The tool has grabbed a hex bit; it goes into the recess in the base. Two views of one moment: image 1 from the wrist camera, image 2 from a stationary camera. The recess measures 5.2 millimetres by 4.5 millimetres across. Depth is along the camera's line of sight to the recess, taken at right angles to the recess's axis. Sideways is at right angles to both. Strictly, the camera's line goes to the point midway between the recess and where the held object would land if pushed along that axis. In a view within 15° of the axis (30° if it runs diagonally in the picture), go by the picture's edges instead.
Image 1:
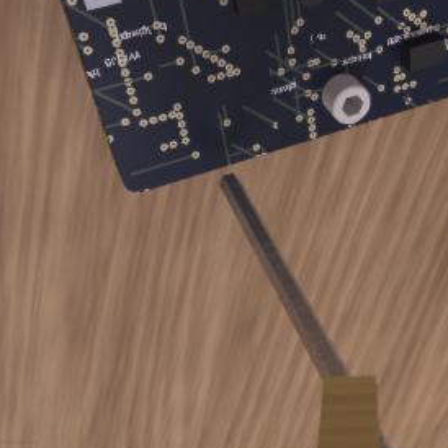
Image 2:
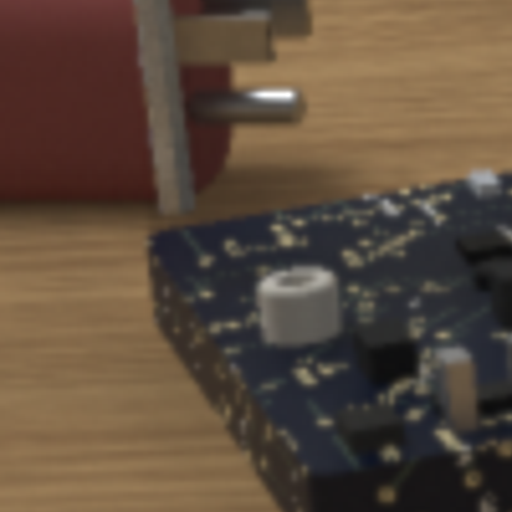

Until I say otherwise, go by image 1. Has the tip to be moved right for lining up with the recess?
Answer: Yes

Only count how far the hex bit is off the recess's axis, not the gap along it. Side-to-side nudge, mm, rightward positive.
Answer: 30.2 mm
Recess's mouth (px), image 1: (352, 105)
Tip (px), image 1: (228, 181)
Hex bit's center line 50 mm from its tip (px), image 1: (315, 340)
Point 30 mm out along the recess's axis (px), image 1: (420, 178)
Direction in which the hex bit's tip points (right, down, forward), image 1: [-0.39, -0.62, 0.68]
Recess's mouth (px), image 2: (296, 279)
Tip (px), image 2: (178, 211)
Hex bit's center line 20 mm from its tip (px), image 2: (157, 46)
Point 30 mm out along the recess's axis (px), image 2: (267, 23)
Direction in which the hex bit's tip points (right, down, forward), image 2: [0.09, 0.97, 0.22]
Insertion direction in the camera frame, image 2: [0.08, 0.97, 0.24]
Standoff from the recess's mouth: 1.6 mm
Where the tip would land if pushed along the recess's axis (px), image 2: (179, 224)
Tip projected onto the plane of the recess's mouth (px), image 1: (226, 177)

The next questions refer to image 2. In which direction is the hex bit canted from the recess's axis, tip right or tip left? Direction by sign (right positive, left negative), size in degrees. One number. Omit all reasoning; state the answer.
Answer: 0

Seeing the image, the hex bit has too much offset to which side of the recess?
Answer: The left

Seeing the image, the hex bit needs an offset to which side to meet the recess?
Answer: The right
